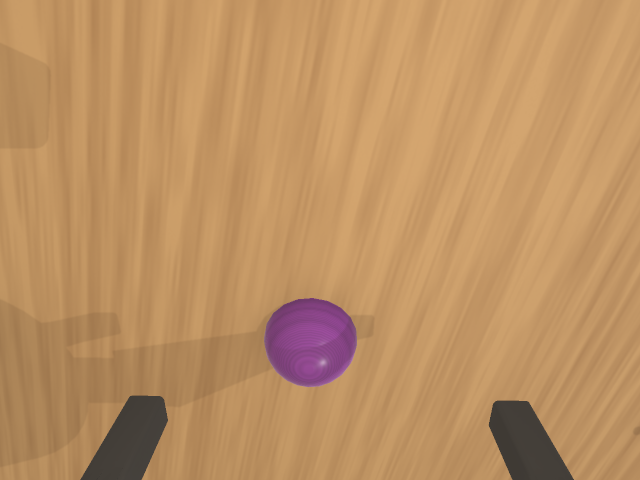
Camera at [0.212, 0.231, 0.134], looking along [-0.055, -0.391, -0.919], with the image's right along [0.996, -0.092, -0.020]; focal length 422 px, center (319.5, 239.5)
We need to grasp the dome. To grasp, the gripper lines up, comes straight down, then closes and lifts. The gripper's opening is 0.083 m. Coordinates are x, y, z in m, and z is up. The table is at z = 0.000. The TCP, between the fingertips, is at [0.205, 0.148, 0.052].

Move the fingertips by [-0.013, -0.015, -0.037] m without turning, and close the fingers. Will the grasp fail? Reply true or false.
true

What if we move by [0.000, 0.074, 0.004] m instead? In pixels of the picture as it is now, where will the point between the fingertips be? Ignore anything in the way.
[292, 116]

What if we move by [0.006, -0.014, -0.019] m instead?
[349, 399]

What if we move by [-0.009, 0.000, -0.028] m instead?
[300, 345]

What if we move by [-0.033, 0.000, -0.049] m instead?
[238, 312]

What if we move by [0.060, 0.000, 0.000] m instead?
[567, 397]

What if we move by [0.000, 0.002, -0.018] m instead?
[327, 359]

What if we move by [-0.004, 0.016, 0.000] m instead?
[303, 362]

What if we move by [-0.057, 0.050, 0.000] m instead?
[45, 250]
